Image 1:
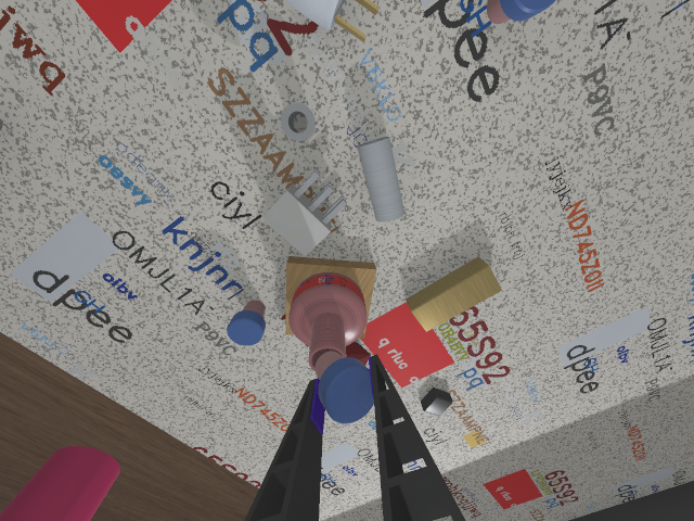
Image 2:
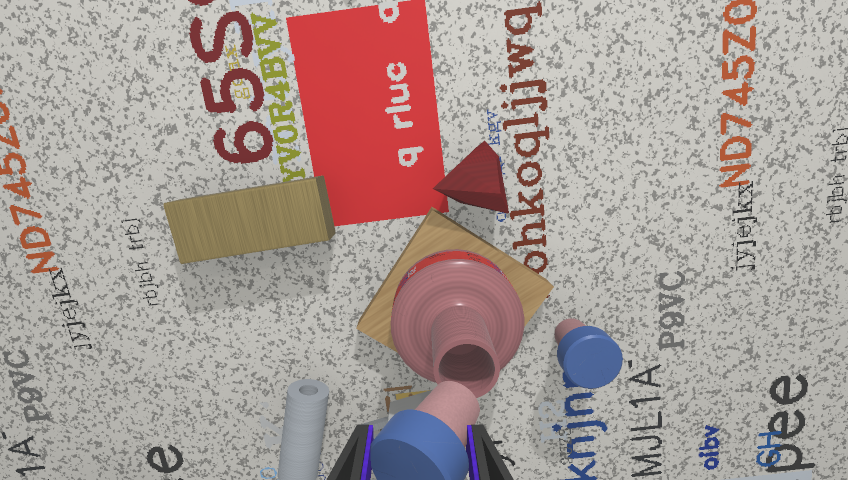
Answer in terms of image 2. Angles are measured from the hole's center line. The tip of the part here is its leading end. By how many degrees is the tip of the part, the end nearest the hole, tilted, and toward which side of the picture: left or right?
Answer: 29° to the right

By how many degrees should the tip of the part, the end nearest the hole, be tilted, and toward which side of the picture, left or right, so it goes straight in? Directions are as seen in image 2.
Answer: 29° to the left

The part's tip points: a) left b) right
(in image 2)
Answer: b

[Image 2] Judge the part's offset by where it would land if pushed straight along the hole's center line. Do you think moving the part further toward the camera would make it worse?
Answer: No

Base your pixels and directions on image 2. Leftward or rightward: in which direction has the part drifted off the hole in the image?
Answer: Leftward

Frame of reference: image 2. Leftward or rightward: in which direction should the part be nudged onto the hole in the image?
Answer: Rightward

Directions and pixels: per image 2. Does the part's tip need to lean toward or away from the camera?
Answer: It needs to lean away from the camera.

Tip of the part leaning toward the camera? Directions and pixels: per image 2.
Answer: Yes
